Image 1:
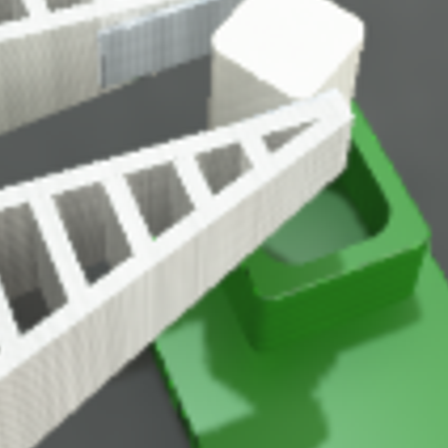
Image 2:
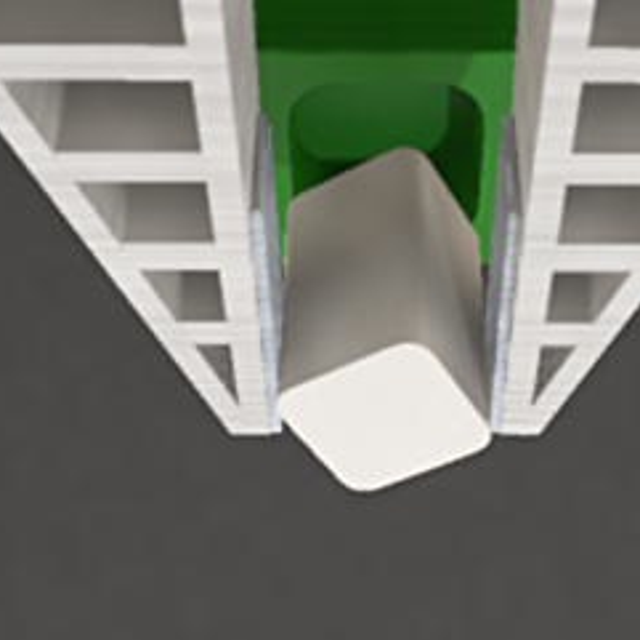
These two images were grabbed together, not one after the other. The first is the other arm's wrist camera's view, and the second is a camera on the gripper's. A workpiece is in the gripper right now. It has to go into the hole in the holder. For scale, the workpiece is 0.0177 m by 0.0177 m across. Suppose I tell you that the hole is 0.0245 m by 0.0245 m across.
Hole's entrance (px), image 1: [308, 192]
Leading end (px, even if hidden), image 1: [275, 142]
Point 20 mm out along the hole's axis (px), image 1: [318, 129]
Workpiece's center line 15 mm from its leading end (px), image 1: [282, 90]
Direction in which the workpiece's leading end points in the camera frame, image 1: [-0.02, 0.65, 0.76]
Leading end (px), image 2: [384, 228]
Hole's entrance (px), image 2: [386, 167]
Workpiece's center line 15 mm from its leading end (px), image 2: [384, 321]
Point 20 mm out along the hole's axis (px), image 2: [386, 275]
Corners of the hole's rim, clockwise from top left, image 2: [284, 81], [488, 82], [476, 242], [295, 242]
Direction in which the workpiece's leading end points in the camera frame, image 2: [-0.01, -0.83, 0.55]
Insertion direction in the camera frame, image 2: [-0.01, -0.83, 0.55]
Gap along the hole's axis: 21.0 mm
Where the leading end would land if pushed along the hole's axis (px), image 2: [384, 113]
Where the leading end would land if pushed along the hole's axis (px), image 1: [267, 208]

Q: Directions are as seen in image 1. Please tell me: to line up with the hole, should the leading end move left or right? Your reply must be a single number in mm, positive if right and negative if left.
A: +6.6

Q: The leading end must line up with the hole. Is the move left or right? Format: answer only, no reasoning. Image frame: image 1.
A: Right

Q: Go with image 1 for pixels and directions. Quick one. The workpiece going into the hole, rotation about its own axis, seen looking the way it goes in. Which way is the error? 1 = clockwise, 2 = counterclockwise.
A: 2

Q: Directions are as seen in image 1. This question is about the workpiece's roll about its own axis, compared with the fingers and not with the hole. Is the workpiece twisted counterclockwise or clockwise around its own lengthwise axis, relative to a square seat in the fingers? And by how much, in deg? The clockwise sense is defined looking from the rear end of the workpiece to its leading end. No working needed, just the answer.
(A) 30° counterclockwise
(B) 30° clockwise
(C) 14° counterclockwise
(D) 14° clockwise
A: A

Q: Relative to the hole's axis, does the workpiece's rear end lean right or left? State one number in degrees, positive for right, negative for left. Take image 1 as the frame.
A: 0

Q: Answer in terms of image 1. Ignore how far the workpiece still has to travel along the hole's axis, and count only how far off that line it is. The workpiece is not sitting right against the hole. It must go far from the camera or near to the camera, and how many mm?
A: Far from the camera, by 4.5 mm.

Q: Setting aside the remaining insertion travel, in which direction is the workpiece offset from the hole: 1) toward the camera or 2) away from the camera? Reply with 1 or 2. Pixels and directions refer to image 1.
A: 1
